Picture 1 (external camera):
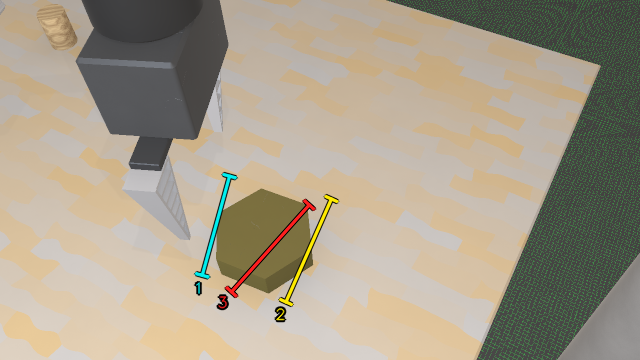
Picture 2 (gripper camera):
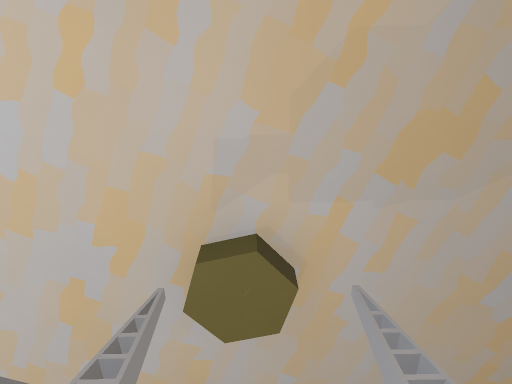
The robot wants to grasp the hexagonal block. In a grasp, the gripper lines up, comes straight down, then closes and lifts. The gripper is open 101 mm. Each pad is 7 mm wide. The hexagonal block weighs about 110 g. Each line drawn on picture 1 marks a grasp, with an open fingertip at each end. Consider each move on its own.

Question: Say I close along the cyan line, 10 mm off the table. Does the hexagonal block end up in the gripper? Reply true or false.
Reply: false

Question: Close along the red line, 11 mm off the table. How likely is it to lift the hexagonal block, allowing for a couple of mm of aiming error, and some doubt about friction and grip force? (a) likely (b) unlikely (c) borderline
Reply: a

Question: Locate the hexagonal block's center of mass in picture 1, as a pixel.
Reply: [264, 239]
